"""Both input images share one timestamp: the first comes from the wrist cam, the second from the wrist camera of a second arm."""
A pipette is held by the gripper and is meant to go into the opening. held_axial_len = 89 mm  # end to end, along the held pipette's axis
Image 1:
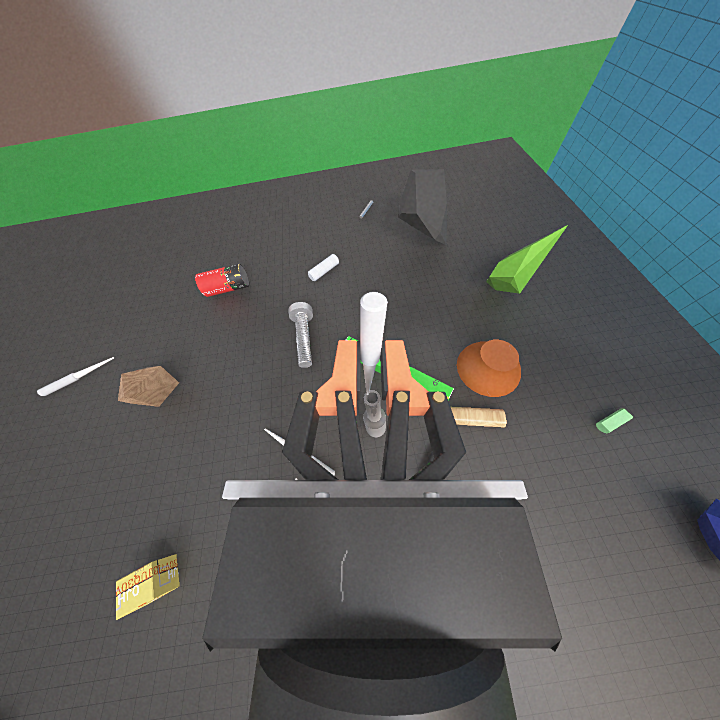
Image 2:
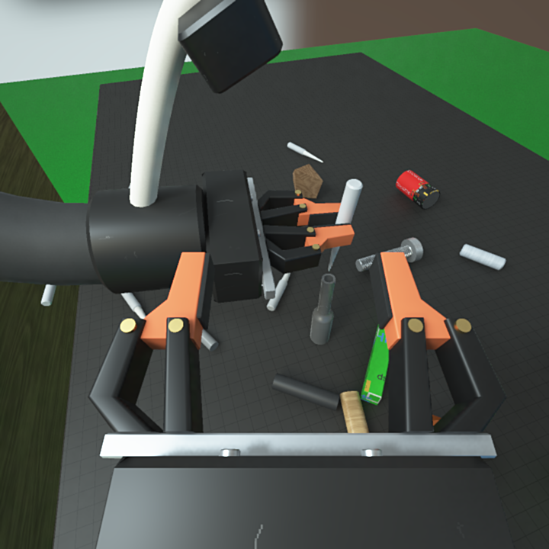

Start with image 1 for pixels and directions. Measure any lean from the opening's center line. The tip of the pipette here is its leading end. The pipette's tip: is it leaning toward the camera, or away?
toward
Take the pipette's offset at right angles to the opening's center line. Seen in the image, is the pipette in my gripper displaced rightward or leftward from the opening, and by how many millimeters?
Leftward, 3 mm
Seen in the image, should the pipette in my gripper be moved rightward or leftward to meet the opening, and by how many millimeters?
Rightward, 3 mm
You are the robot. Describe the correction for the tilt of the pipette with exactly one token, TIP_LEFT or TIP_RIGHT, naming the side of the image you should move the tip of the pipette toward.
TIP_RIGHT
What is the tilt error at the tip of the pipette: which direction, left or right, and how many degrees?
Left, 5°
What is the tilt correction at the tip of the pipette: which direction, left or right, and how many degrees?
Right, 5°
